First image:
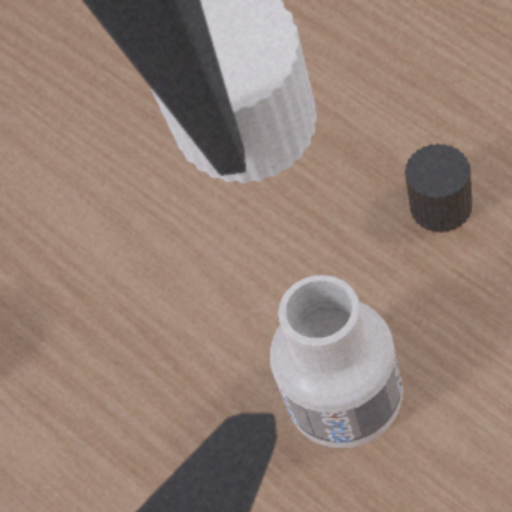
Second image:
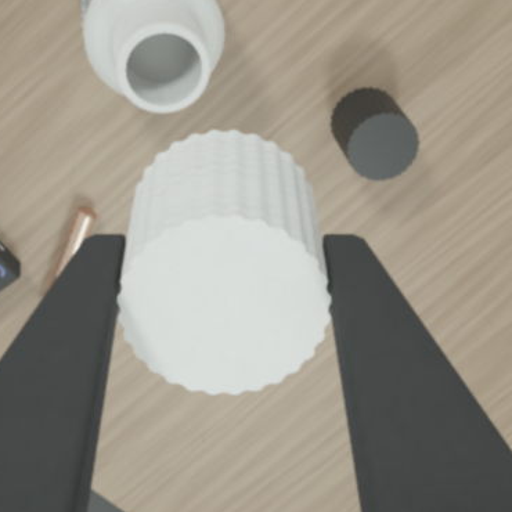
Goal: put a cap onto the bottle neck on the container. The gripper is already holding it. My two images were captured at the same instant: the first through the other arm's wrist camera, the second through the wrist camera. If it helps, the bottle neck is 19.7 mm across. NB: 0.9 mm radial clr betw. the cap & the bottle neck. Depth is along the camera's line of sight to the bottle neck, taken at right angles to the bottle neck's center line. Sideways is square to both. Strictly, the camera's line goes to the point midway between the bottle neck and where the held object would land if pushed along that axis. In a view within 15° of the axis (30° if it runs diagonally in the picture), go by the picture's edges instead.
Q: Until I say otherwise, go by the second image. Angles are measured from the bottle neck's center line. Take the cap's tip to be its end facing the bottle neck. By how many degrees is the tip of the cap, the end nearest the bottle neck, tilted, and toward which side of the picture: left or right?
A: 8° to the right

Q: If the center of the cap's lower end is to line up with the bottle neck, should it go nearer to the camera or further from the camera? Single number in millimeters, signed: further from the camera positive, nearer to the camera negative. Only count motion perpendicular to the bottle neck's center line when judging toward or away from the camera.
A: 2.5

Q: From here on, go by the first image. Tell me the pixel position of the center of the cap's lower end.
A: (245, 119)

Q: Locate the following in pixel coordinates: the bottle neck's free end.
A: (318, 309)

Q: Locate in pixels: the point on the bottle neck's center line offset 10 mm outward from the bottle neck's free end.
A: (312, 288)

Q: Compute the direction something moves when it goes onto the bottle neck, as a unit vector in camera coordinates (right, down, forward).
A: [-0.03, 0.45, 0.89]

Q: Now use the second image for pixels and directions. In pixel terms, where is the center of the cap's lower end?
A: (224, 213)

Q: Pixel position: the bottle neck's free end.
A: (164, 69)

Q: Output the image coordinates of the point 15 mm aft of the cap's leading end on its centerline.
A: (224, 266)

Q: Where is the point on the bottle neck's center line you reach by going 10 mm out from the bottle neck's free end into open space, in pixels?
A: (168, 86)

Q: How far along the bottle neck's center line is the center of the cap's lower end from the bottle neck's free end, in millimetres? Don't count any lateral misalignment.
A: 71.4 mm

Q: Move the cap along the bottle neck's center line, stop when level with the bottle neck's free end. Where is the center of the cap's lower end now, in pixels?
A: (175, 54)

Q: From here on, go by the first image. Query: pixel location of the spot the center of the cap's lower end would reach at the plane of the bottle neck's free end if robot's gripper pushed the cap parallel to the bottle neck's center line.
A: (305, 302)

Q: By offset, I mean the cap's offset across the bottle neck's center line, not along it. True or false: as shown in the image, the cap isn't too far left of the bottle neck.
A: False

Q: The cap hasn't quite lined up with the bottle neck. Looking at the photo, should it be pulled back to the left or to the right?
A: It should be pulled back to the right.
